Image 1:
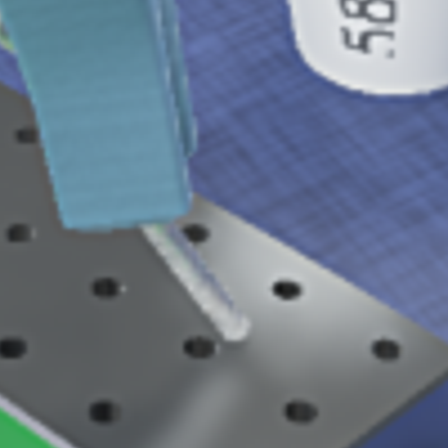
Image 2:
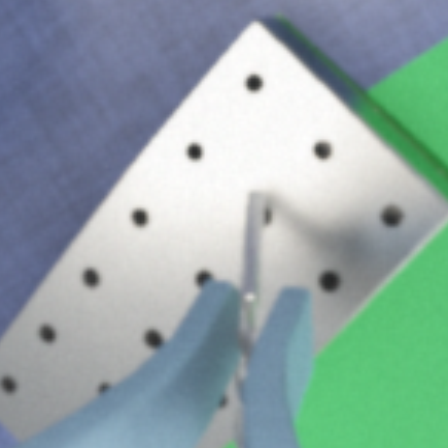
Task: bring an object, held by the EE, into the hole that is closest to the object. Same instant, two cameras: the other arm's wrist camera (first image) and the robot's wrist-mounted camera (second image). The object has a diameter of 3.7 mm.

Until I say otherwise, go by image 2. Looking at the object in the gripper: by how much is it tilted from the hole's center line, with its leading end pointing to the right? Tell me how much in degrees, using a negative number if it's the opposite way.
-10
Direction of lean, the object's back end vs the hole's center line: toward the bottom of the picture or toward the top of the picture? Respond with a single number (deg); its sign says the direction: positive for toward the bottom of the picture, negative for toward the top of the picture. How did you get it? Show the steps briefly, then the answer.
Leading end at [255, 194]
30 mm back along its center line: [249, 316]
If it were straight, that would be at [203, 232]
The difference has a component of 90.6 px toward the bottom of the picture
At about 6.31 px/mm, that's 90.6 / 6.31 = 14.4 mm
Its back end leans asin(14.4 / 30) = 29° that way, so its leading end points toward the top of the picture
So: +29
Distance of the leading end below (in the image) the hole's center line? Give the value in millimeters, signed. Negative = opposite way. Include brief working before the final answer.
Leading end at [255, 194], hole at [261, 217]
Gap along the axis ≈ 2.9 mm
Pushed straight in, it lands at [259, 191]
Its miss has a component of 25.9 px toward the top of the picture
Scale that way ≈ 5.3 px/mm
Offset = 25.9 / 5.3 = 4.9 mm
So: -4.9
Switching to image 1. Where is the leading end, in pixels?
[238, 331]
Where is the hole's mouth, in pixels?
[199, 347]
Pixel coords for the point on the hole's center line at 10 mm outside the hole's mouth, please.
[203, 288]
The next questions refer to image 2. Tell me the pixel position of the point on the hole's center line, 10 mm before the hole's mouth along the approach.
[246, 229]
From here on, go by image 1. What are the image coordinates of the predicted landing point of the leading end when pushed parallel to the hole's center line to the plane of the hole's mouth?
[236, 347]
